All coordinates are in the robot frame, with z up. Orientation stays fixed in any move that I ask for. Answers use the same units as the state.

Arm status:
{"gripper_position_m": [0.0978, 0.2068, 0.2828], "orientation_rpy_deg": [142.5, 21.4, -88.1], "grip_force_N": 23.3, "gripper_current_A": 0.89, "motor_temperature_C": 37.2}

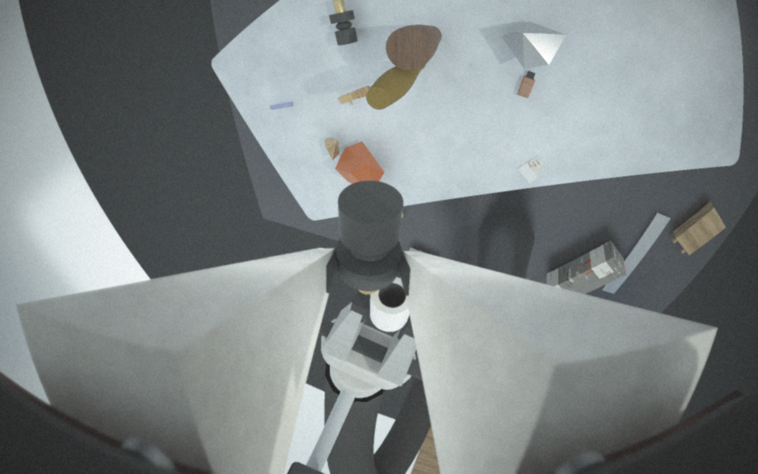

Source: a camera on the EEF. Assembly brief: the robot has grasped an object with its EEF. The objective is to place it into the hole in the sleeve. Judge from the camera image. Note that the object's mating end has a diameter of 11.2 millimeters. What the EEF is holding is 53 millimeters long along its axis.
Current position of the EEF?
[0.0978, 0.2068, 0.2828]
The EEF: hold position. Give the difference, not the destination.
[0.0000, 0.0000, 0.0000]
